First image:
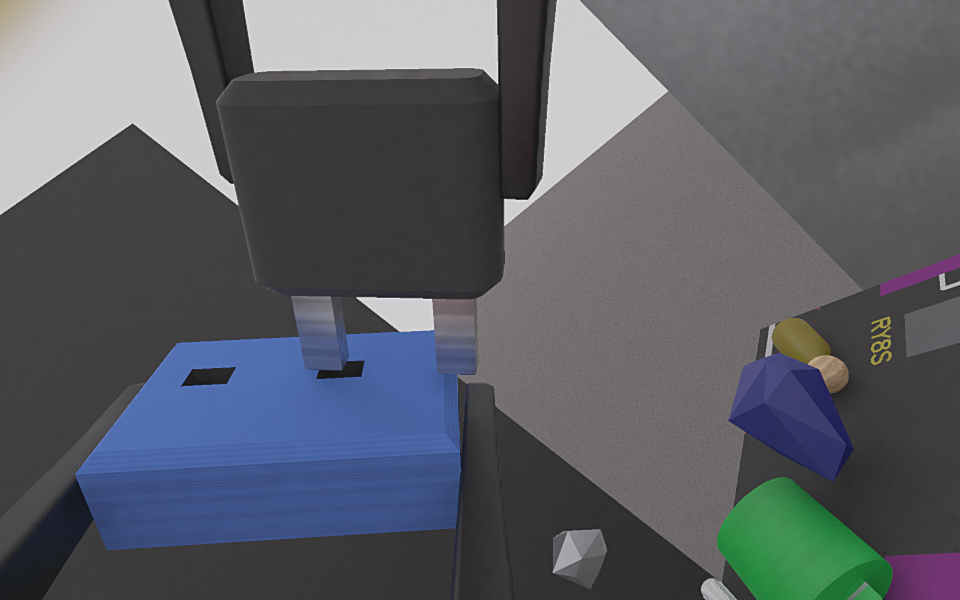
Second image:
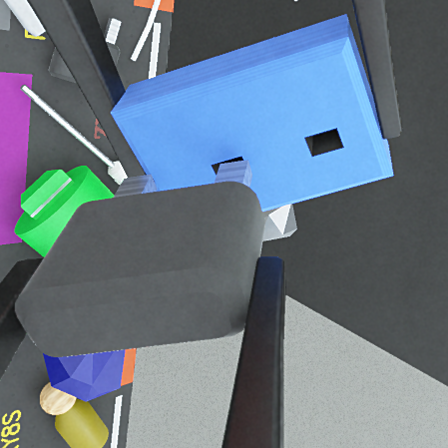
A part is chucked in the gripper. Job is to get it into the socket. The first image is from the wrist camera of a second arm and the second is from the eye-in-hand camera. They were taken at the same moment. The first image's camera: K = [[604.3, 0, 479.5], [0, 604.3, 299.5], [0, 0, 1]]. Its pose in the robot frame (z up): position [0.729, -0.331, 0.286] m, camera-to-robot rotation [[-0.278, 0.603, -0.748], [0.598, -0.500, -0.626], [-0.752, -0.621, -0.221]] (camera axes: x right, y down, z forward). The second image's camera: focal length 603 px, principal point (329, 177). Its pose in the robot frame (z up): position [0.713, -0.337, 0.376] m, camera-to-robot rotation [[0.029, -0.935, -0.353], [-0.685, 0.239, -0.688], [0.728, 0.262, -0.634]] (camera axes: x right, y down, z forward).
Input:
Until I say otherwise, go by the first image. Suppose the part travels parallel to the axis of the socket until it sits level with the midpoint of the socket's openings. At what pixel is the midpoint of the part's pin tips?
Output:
(393, 374)
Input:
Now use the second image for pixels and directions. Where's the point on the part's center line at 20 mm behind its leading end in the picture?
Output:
(167, 228)
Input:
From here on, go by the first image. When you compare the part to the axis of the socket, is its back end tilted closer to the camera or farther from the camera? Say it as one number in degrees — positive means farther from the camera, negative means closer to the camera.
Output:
-1
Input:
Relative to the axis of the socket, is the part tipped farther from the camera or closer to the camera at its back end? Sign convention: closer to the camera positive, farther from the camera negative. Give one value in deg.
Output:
1
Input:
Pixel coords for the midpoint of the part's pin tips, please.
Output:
(392, 367)
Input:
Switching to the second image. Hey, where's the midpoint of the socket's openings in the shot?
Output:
(276, 156)
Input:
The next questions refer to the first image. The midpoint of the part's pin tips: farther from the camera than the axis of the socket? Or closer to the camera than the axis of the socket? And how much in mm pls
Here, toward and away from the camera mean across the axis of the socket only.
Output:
7 mm closer
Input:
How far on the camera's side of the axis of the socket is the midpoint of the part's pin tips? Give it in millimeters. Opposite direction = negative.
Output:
7
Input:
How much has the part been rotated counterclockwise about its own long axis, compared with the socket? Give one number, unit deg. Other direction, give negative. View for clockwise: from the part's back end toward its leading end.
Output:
-9
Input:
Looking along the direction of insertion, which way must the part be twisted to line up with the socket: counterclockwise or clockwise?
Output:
counterclockwise
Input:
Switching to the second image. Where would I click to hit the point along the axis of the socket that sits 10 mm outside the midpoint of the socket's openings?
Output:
(273, 180)
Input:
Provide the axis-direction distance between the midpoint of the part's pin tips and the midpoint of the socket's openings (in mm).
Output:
1
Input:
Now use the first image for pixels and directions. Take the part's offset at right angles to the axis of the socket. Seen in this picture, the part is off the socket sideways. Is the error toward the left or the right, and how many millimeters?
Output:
Toward the right, 19 mm
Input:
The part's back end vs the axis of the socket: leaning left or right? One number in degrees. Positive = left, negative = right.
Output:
0
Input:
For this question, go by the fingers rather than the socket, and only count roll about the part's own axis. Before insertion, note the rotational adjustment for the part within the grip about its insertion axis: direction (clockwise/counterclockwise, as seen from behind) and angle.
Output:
Clockwise, 9°
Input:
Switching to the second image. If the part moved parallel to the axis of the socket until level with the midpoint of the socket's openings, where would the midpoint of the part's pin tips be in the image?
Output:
(189, 172)
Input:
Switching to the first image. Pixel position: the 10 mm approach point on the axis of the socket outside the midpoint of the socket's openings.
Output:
(264, 320)
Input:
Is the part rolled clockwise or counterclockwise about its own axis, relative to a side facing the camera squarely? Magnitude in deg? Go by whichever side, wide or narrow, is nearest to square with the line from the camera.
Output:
16 degrees clockwise
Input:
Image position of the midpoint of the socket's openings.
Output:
(275, 372)
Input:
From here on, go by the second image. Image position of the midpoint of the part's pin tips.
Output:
(188, 175)
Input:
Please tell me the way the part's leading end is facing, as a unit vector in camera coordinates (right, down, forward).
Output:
[0.01, -0.52, 0.86]
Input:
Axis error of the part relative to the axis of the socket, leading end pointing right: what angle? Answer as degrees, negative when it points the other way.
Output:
1
